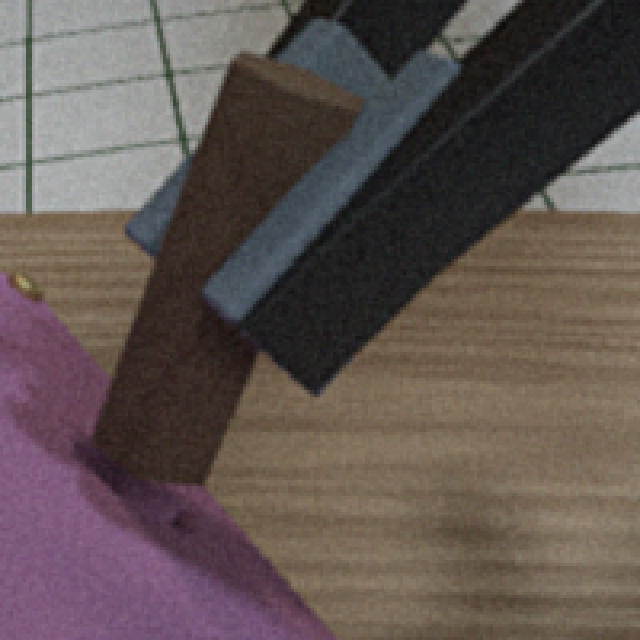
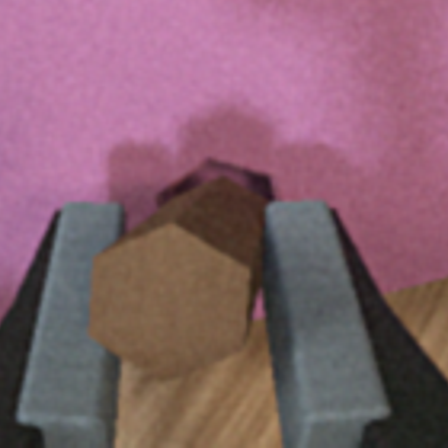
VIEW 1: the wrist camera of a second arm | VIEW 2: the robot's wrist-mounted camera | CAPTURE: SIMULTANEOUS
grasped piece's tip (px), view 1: [154, 449]
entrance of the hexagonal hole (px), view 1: [134, 482]
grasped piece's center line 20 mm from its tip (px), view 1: [219, 281]
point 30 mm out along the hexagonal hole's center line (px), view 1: [308, 255]
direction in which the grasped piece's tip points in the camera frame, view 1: [-0.35, 0.82, 0.46]
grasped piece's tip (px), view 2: [220, 227]
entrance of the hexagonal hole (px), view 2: [221, 215]
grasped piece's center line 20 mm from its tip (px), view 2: [201, 256]
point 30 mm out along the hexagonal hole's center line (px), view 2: [218, 350]
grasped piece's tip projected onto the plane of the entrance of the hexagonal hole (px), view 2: [220, 211]
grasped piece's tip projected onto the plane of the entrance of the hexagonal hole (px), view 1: [130, 481]
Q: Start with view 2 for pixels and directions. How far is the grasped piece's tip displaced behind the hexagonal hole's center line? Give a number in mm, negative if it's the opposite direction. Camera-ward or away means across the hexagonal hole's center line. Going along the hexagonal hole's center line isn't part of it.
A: -1
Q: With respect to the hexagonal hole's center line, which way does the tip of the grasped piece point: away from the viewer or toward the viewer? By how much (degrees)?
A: 21° away
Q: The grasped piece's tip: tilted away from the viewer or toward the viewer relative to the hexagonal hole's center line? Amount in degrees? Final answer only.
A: 21° away
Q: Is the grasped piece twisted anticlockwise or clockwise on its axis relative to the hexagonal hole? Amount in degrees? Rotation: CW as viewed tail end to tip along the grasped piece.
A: 12° clockwise
